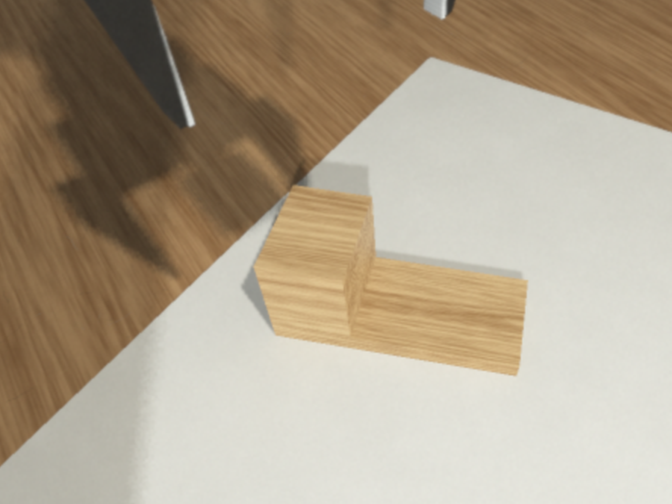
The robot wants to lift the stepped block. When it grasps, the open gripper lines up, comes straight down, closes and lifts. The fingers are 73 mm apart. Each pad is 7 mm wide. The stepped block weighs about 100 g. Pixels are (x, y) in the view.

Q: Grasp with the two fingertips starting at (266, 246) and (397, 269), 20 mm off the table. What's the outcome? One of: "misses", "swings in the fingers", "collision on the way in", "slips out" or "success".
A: success
